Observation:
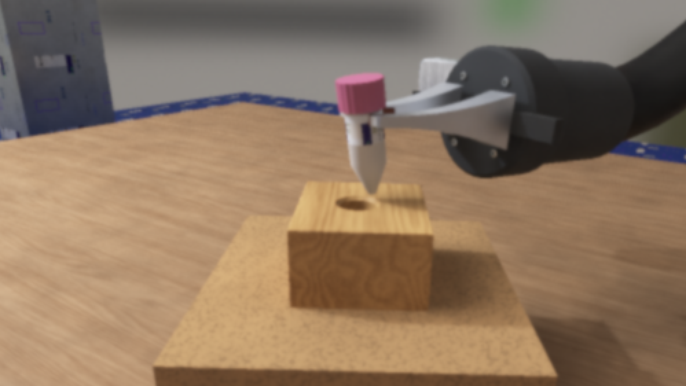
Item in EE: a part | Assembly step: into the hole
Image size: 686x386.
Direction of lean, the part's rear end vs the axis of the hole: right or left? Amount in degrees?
7° left

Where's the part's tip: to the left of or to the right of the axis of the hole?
right

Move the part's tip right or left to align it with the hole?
left

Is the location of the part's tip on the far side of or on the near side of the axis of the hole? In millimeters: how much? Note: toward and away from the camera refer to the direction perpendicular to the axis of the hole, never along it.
Unclear from this view: probably between 3.0 mm to the far side and 13.0 mm to the far side. I'd look again from closer, or from another side.

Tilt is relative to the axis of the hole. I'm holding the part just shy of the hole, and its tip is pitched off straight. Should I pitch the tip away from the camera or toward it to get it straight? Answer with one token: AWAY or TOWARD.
TOWARD

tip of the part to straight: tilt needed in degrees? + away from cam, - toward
-5°
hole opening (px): [357, 202]
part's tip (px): [372, 192]
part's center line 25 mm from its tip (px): [367, 149]
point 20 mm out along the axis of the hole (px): [358, 167]
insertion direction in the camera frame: [-0.03, 0.92, 0.38]
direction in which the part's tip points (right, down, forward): [0.10, 0.89, 0.45]
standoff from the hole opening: 3.6 mm
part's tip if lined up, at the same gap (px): [357, 196]
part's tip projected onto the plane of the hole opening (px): [372, 199]
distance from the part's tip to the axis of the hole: 10.3 mm
